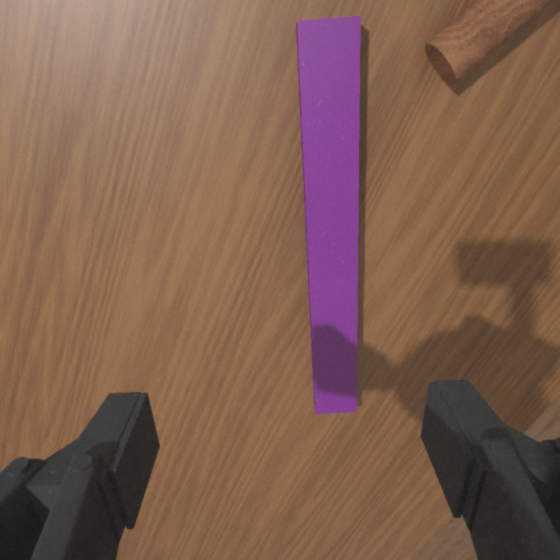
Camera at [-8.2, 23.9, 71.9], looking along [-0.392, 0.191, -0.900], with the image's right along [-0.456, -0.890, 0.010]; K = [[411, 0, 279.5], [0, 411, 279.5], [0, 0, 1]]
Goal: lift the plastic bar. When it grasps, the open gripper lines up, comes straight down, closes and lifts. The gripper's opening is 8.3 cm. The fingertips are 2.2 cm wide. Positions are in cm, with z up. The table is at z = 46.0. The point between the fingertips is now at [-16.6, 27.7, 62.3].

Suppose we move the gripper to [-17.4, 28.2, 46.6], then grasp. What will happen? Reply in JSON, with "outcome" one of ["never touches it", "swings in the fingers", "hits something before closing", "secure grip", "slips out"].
{"outcome": "hits something before closing"}
